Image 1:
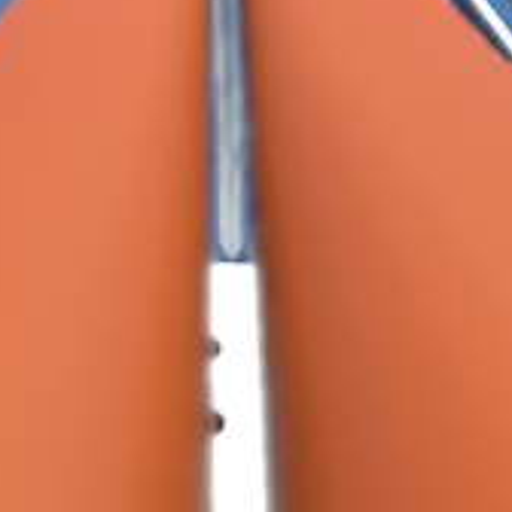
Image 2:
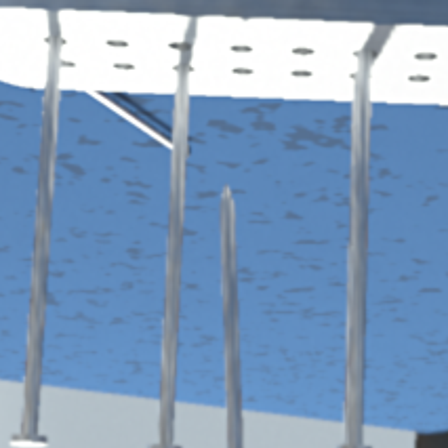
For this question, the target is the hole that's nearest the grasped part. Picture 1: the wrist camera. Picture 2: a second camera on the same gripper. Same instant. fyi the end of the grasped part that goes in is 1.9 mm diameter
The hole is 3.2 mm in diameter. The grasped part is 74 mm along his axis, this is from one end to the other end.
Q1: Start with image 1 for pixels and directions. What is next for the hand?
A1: Tilt the grasped part's rear end 4.0 deg right and 3.5 deg away from the camera, pivoting on its tip. Shift the grasped part 2 mm left and 2 mm away from the camera. Then push it straight in.

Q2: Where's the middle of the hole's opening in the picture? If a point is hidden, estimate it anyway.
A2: (206, 348)

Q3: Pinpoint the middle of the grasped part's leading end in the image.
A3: (232, 258)

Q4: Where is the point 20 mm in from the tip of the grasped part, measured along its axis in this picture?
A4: (228, 107)

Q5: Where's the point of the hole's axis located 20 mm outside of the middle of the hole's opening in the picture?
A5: (218, 204)

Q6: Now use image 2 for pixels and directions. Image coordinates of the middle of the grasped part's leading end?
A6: (226, 183)

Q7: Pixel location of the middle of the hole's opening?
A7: (242, 71)

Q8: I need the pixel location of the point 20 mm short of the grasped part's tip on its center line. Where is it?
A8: (231, 342)

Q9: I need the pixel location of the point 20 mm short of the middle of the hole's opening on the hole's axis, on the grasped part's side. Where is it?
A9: (236, 225)

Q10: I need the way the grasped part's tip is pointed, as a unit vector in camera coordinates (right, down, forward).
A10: [-0.05, -0.97, 0.22]

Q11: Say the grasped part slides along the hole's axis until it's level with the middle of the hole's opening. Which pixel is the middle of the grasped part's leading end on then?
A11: (231, 65)

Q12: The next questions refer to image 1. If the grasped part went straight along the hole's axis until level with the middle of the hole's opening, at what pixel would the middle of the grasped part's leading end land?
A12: (222, 367)
